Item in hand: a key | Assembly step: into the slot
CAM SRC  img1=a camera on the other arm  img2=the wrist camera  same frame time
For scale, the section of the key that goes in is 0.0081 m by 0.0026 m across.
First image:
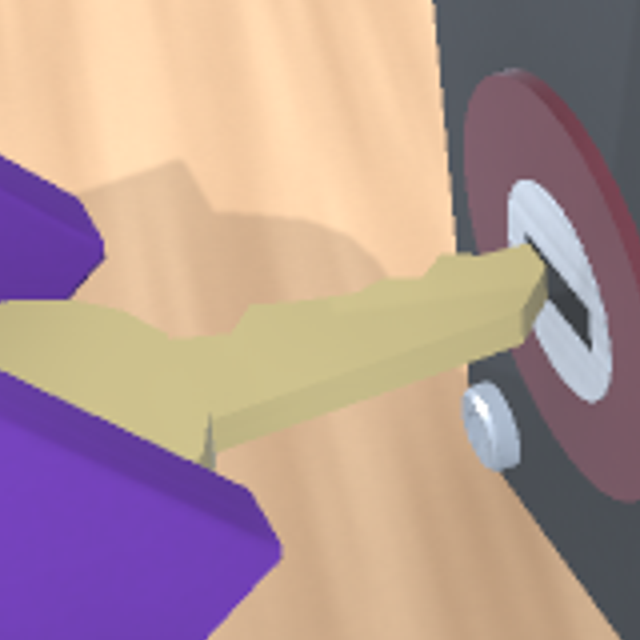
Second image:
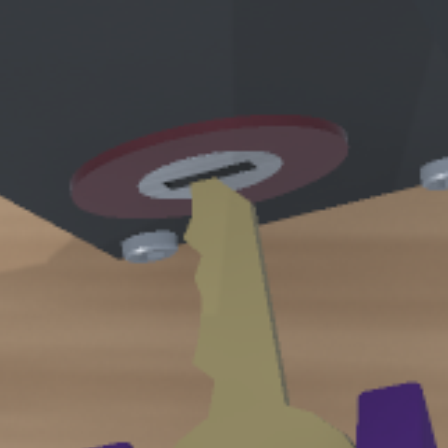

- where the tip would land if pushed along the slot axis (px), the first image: (556, 264)
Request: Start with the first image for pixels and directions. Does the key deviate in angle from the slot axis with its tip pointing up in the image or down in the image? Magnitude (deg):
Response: 0°
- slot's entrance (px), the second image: (210, 175)
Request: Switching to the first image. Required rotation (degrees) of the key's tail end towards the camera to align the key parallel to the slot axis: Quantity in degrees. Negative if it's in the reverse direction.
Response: 0
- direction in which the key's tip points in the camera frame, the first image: [0.90, -0.33, 0.29]
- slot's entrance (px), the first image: (558, 291)
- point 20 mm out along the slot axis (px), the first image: (251, 397)
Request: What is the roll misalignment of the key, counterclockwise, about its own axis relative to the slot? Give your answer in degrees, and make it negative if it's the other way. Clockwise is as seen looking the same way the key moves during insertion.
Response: -3
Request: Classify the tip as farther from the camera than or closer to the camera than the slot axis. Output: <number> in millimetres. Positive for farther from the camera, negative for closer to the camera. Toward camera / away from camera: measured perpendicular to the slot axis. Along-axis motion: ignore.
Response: -1.3
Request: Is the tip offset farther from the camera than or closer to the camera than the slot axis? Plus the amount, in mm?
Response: closer, 1.3 mm
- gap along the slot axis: 1.3 mm
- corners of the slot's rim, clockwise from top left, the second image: (161, 182), (249, 160), (258, 168), (172, 190)
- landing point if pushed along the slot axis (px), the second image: (203, 170)
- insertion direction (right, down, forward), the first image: [0.90, -0.33, 0.28]
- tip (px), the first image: (537, 271)
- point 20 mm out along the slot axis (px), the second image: (244, 379)
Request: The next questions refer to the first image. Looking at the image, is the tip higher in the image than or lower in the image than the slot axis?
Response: higher
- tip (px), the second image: (206, 183)
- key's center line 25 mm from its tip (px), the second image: (251, 441)
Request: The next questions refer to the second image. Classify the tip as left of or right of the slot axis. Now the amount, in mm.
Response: left, 0.5 mm
